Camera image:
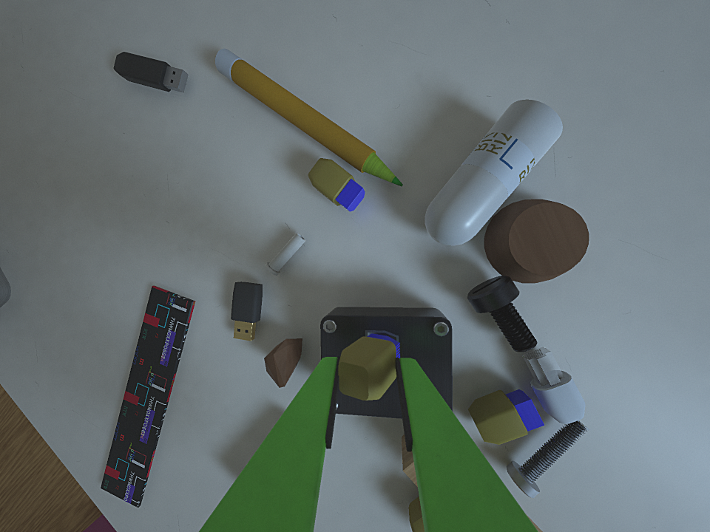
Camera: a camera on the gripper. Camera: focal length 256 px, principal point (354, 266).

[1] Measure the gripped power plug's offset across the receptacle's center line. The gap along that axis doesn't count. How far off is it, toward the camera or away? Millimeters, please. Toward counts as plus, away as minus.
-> +2 mm
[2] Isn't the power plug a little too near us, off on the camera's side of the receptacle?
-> Yes
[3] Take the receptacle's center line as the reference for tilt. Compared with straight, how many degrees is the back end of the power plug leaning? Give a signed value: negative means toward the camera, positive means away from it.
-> +6°
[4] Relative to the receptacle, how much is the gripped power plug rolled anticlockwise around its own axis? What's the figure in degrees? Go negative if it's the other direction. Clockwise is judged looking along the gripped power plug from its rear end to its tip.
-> -1
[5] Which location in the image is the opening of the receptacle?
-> (382, 346)
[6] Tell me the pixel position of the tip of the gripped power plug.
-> (385, 350)
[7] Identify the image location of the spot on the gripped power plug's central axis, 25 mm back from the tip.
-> (359, 374)
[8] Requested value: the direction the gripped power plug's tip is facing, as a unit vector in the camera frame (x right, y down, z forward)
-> [0.50, -0.08, 0.86]
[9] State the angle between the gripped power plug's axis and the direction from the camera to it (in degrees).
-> 32°
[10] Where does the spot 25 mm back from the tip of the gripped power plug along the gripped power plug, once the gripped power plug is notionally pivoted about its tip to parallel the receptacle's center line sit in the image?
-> (383, 374)
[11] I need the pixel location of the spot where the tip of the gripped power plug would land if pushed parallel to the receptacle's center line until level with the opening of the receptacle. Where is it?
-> (386, 342)
